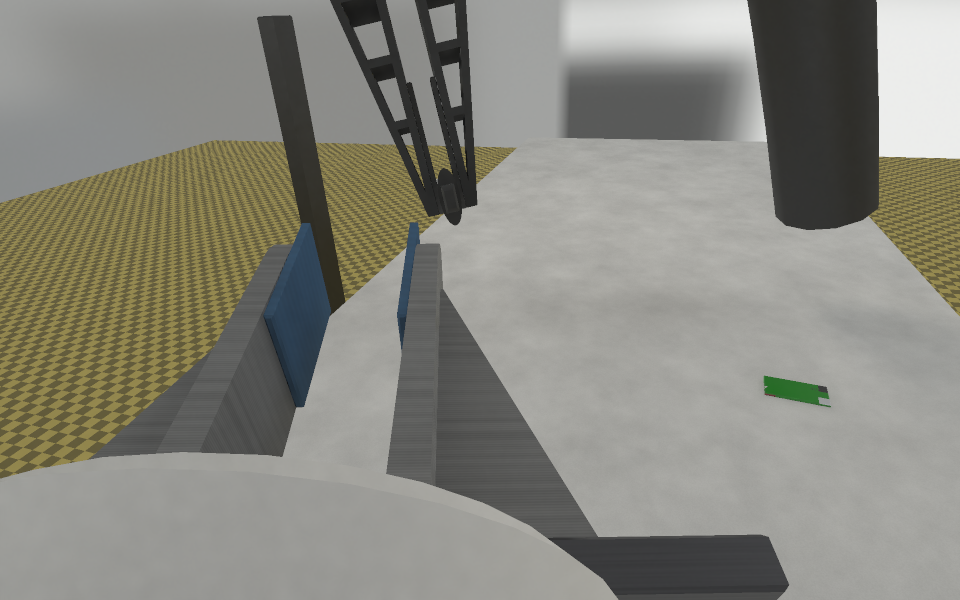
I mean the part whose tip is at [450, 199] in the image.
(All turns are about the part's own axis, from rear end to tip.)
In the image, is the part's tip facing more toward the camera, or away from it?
toward
